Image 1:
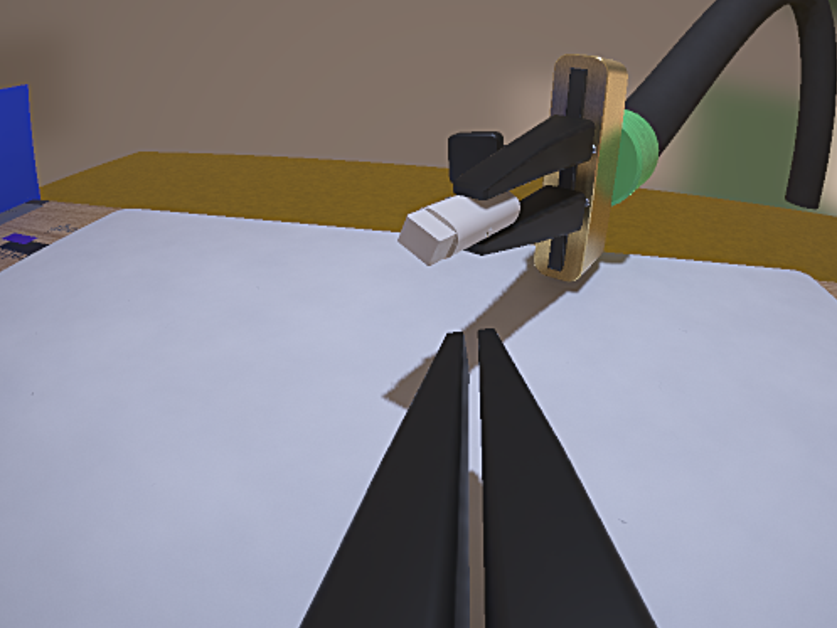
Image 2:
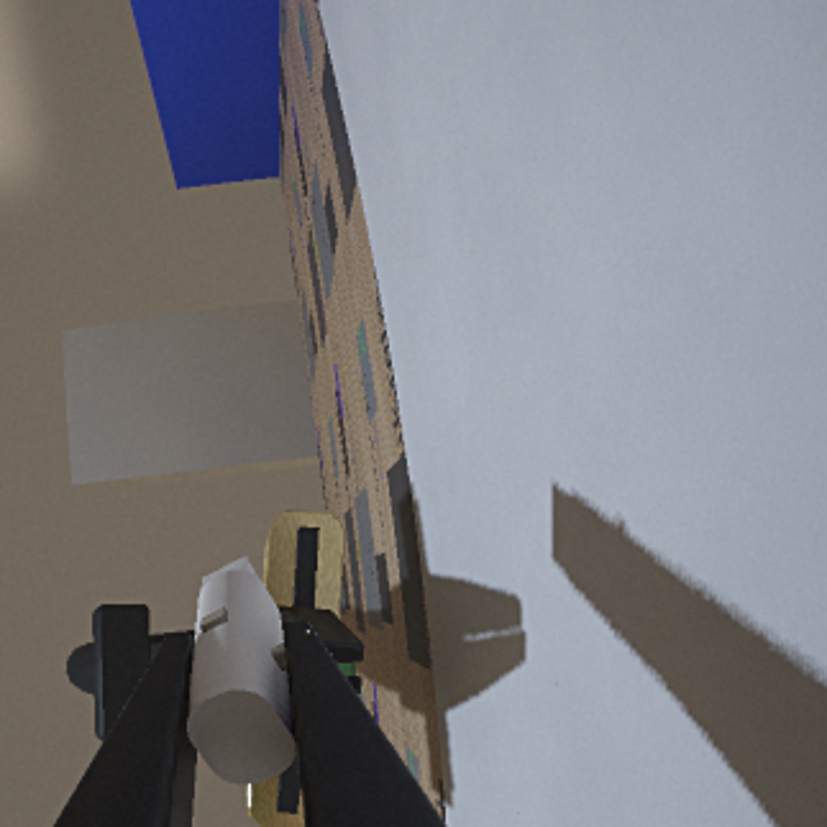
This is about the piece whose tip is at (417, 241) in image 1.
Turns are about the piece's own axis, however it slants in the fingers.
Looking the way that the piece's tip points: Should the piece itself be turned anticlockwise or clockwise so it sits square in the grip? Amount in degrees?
Clockwise, 22 degrees
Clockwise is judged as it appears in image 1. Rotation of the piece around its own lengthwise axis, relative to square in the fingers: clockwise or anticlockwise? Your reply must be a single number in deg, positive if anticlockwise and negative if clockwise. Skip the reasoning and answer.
-22
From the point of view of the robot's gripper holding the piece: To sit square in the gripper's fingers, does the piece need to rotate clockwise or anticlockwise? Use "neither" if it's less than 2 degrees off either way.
Clockwise
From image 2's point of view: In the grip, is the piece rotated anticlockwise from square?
Yes
